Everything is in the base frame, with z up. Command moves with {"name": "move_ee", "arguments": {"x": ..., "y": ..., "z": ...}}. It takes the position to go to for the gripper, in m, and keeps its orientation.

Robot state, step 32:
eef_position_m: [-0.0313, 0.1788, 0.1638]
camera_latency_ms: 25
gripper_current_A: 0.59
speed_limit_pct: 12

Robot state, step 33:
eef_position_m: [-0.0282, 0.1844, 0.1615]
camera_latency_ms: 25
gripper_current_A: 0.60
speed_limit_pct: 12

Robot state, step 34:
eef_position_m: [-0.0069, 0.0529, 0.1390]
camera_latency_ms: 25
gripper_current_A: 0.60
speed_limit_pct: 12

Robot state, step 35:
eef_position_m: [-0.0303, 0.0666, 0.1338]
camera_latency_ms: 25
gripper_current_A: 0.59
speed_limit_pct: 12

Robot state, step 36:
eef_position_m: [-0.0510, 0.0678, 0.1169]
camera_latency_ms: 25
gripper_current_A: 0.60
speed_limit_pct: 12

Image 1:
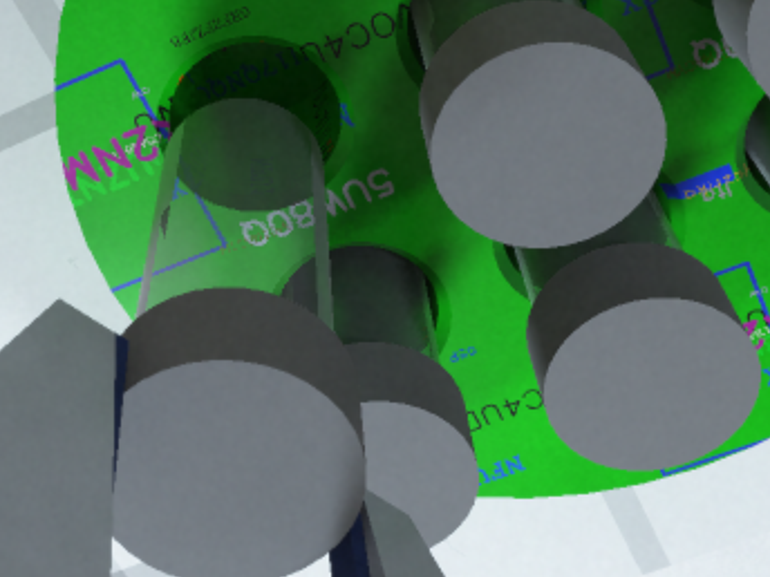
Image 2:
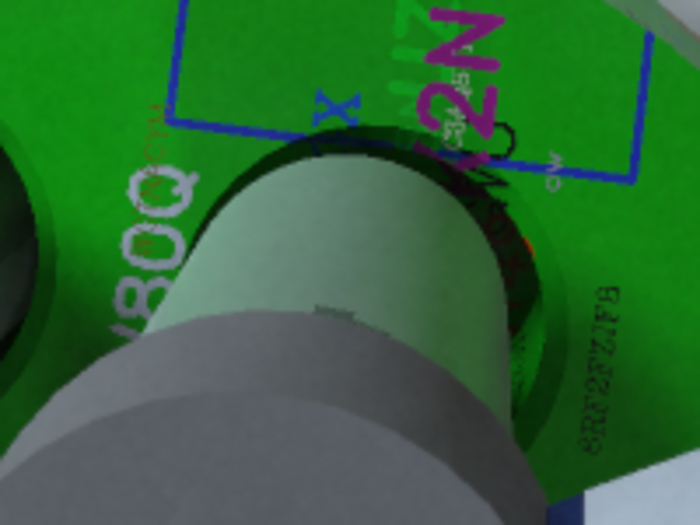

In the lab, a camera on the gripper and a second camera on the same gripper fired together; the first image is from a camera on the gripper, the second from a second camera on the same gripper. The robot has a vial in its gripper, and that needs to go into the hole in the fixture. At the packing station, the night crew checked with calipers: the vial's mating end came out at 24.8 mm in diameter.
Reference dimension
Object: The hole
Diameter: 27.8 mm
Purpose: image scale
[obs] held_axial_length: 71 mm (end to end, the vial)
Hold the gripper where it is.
{"name": "move_ee", "arguments": {"x": -0.0510, "y": 0.0678, "z": 0.1169}}
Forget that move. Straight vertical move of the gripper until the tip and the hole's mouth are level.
{"name": "move_ee", "arguments": {"x": -0.0510, "y": 0.0678, "z": 0.1079}}
